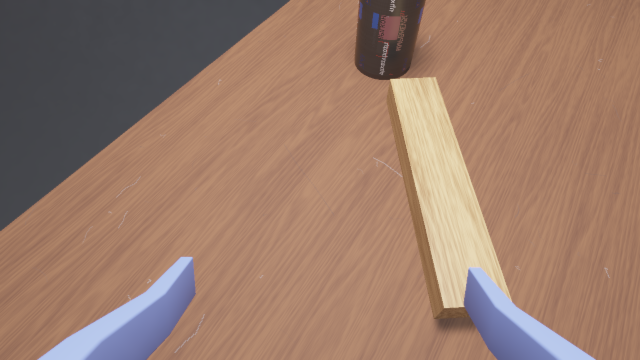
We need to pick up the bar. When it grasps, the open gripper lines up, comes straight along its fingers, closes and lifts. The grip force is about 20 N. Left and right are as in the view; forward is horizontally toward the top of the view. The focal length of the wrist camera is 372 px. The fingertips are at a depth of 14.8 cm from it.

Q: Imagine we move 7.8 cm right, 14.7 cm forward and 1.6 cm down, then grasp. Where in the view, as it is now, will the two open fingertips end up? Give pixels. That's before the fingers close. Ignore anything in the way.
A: [362, 67] and [528, 70]

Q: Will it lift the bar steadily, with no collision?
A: No

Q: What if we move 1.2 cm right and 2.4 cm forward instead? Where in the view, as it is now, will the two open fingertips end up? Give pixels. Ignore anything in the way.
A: [232, 222] and [481, 230]

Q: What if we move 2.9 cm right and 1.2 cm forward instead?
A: [268, 248] and [530, 257]
